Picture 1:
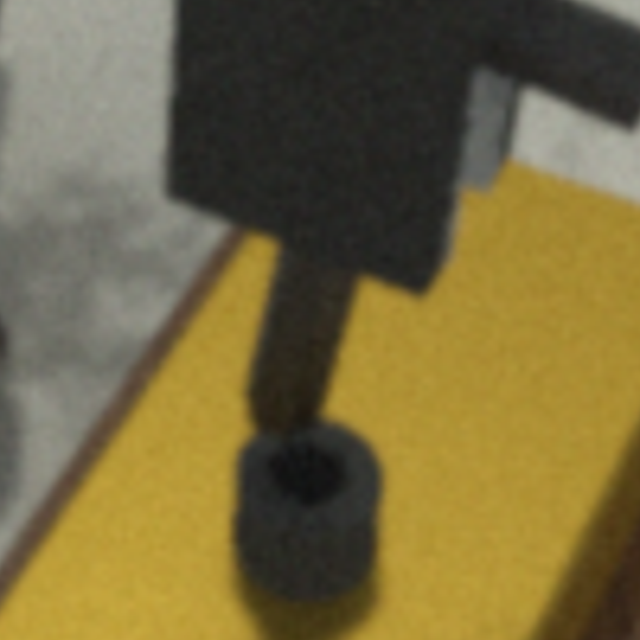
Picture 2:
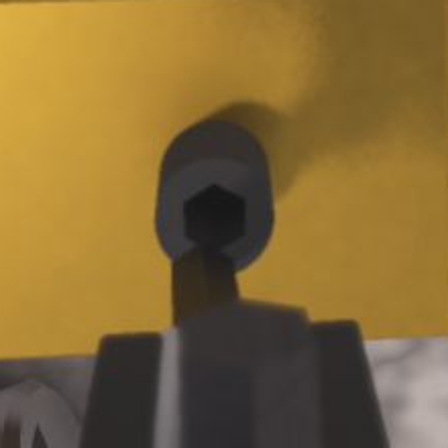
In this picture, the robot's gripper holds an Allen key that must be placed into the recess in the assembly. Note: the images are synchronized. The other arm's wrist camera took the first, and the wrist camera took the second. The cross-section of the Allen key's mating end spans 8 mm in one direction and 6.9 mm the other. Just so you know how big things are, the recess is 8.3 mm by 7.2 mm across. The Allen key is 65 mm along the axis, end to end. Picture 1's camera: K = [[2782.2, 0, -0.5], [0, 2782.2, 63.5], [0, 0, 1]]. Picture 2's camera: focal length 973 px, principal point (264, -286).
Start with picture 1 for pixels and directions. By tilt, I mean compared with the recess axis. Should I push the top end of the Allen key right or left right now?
Left

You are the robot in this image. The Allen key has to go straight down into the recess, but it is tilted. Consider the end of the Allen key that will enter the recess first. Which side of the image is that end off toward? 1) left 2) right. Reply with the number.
1

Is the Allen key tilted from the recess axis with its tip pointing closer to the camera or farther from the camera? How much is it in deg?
Farther, 7°

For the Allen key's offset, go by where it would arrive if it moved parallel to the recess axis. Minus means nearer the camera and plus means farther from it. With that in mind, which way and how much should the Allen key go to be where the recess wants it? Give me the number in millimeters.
-2.8 mm

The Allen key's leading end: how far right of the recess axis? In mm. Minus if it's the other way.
-2.8
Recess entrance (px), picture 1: (308, 473)
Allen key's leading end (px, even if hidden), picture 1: (281, 409)
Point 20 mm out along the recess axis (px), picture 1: (315, 330)
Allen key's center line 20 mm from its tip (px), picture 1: (313, 285)
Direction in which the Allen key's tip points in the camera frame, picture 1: [-0.06, 0.64, 0.77]
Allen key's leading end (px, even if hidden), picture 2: (202, 277)
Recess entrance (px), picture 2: (214, 218)
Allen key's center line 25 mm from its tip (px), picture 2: (216, 400)
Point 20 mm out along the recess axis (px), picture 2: (215, 327)
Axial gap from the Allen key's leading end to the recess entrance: 5.6 mm
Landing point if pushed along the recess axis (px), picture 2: (202, 249)
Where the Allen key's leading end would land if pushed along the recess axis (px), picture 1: (279, 448)

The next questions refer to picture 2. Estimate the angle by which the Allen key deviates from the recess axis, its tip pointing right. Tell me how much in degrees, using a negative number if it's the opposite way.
-3

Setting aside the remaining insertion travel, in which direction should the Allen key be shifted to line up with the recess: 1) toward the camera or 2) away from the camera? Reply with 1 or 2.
1

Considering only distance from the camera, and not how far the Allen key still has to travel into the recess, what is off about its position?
It is too far from the camera
